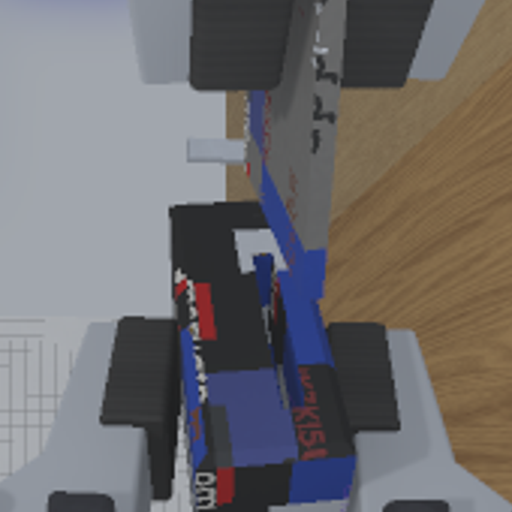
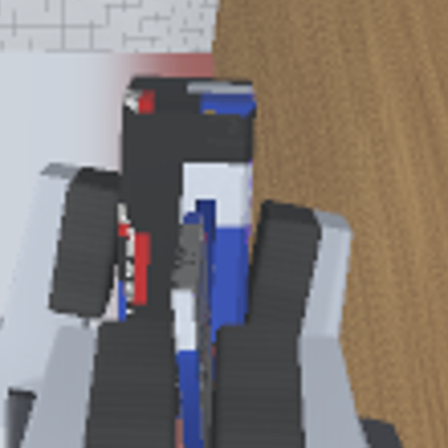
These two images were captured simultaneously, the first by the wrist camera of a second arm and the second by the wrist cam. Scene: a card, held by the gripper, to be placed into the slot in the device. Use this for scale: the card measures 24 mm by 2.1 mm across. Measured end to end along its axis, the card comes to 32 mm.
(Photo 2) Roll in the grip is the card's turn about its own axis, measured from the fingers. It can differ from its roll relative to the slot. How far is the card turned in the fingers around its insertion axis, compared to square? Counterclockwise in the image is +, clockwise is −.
5.9°
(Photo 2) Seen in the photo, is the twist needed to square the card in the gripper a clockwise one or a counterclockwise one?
It's a clockwise twist.
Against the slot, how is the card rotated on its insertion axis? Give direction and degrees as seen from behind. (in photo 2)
Anticlockwise 6.0°
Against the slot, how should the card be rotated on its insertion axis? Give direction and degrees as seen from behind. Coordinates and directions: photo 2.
Clockwise 6.0°
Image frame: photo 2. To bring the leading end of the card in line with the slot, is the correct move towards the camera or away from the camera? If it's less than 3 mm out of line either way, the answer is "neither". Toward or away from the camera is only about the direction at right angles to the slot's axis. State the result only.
neither
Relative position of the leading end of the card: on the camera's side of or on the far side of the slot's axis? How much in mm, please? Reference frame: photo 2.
camera's side, 2 mm
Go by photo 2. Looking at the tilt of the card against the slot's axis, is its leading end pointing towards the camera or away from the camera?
away
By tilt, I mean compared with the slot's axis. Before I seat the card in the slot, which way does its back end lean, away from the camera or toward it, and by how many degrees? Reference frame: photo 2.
Toward the camera, by 2.5 degrees.
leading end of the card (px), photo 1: x=279, y=227
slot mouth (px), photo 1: x=276, y=324
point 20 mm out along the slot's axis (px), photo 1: x=287, y=179
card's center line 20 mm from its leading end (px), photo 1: x=286, y=52
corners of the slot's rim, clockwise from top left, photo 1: x=251, y=254, x=272, y=252, x=306, y=407, x=282, y=409
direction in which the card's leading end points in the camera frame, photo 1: [-0.03, 0.73, 0.68]
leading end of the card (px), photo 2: x=200, y=313
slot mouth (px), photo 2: x=202, y=294
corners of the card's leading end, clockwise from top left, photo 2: x=184, y=212, x=203, y=211, x=216, y=409, x=198, y=409
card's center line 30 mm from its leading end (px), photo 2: x=192, y=408
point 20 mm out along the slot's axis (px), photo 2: x=200, y=351
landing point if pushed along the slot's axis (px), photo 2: x=202, y=280
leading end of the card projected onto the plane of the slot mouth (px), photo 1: x=273, y=312
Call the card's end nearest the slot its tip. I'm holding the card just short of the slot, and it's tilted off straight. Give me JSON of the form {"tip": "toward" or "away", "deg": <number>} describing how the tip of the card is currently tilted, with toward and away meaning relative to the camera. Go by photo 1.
{"tip": "toward", "deg": 2.3}
